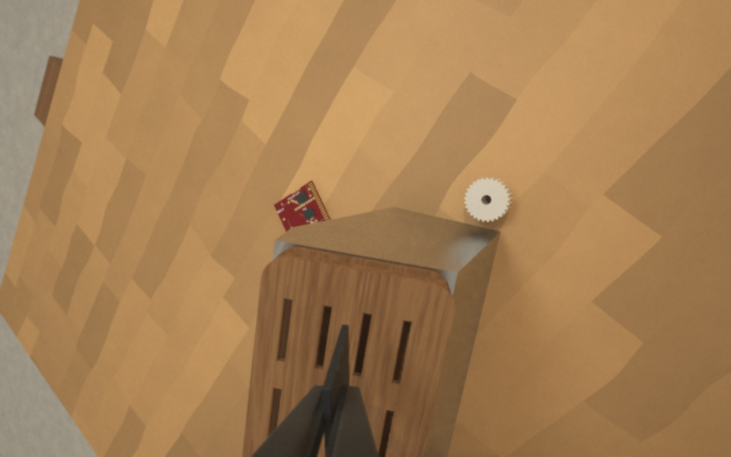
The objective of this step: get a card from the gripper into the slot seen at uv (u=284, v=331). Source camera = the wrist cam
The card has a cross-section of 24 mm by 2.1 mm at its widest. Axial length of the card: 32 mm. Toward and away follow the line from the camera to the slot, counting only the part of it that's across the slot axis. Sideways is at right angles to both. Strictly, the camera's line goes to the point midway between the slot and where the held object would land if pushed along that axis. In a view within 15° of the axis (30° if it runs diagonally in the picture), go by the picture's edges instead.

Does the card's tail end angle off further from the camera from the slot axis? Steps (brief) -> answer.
If it were straight, the card would be seen about 31° from end-on
It's seen about 33° from end-on
Its tail end leans 33 - 31 = 2° further from the camera, so its leading end points nearer to the camera
Final answer: yes
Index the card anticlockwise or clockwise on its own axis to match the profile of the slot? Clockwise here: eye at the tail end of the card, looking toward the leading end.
clockwise
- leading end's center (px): (346, 358)
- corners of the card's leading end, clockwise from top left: (342, 324), (348, 324), (349, 390), (343, 390)
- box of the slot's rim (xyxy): [277, 299, 292, 362]
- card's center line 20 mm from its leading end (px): (336, 399)
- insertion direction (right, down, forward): [0.09, -0.20, 0.98]
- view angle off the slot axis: 31°
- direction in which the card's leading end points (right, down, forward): [0.09, -0.24, 0.97]
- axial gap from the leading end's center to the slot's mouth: 14.7 mm
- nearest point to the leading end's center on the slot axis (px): (271, 352)
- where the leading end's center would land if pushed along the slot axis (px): (351, 336)
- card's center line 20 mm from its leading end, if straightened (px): (336, 396)
